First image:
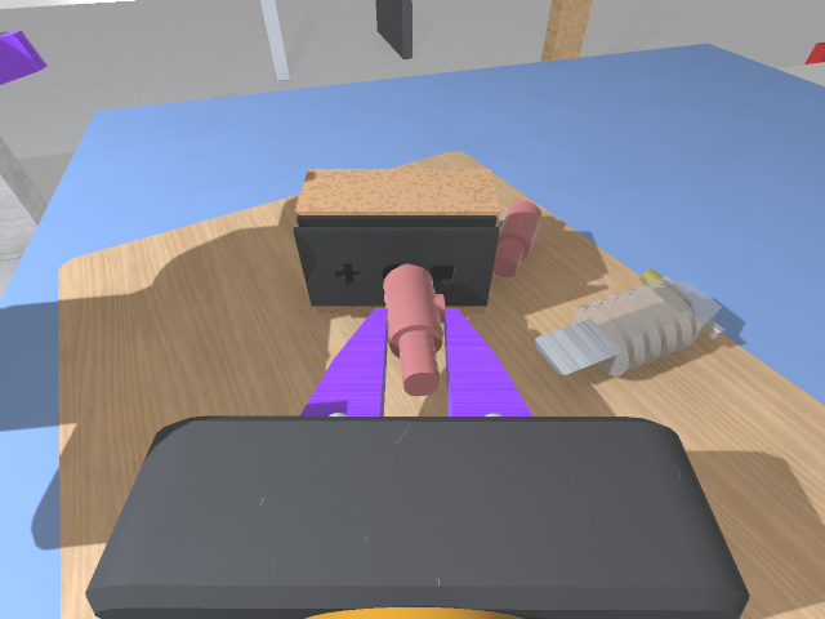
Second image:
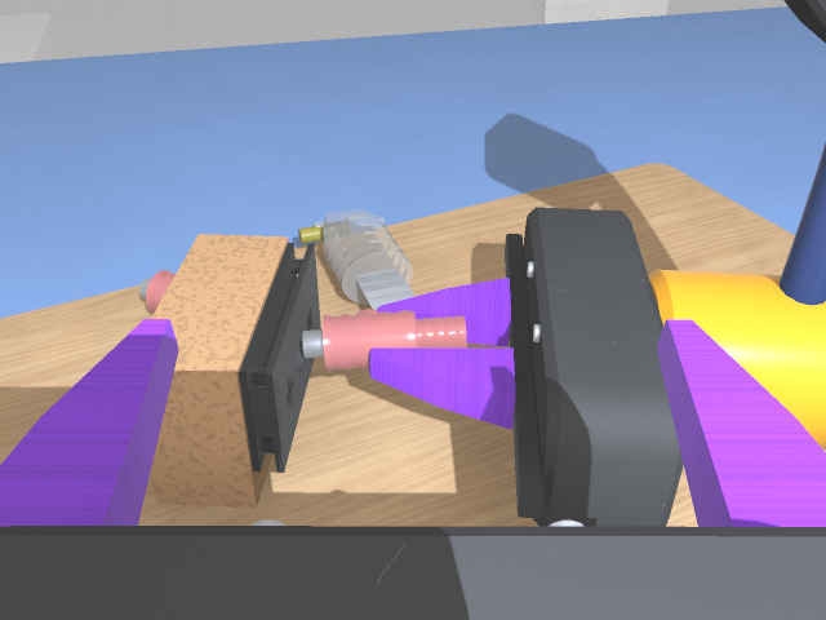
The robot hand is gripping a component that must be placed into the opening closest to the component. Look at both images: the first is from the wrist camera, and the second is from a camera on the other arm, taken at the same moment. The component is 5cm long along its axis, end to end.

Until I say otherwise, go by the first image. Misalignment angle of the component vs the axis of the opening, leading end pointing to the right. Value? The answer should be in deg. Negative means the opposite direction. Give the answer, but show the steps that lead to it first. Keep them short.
Leading end at (406,272)
30 mm back along its center line: (414,332)
If it were straight, that would be at (405,336)
The difference has a component of 9.2 px to the right
At about 3.23 px/mm, that's 9.2 / 3.23 = 2.8 mm
Its back end leans asin(2.8 / 30) = 5° that way, so its leading end points to the left
So: -5
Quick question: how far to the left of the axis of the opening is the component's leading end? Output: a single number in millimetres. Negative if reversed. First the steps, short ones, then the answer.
Leading end at (406,272), opening at (395,274)
Gap along the axis ≈ 0.6 mm
Pushed straight in, it lands at (406,271)
Its miss has a component of 11.3 px to the right
Scale that way ≈ 2.77 px/mm
Offset = 11.3 / 2.77 = 4.1 mm
So: -4.1
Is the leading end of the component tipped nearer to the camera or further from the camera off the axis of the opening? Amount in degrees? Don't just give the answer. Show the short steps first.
Leading end at (406,272)
30 mm back along its center line: (414,332)
If it were straight, that would be at (405,336)
The difference has a component of 3.7 px nearer to the camera
At about 2.11 px/mm, that's 3.7 / 2.11 = 1.8 mm
Its back end leans asin(1.8 / 30) = 3° that way, so its leading end points further from the camera
So: further, 3 degrees
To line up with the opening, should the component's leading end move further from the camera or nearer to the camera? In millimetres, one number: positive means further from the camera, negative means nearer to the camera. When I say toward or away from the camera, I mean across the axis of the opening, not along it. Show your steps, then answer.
The first image: leading end at (406,272), opening at (395,274)
The second image: leading end at (304,344), opening at (300,356)
Let g be the gap along the axis, d the offset away from the first image's camera, and s the offset to the right in the first image
s ≈ 4.1 mm
In the first image it looks -0.8 mm out along the axis: 0.66 g + 0.75 d - 0.01 s = -0.8
In the second image it looks 1.0 mm out along the axis: 0.98 g + 0.11 d + 0.15 s = 1.0
Solving: g = 0.6 mm, d = -1.5 mm
So: 1.5
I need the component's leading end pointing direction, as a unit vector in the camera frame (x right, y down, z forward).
[-0.09, -0.67, 0.74]
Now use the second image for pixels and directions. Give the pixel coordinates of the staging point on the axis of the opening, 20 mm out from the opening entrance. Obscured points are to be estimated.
(365,358)
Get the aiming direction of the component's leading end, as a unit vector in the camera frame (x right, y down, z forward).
[-1.00, 0.06, 0.00]
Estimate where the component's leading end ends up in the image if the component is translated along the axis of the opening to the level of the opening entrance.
(302,344)
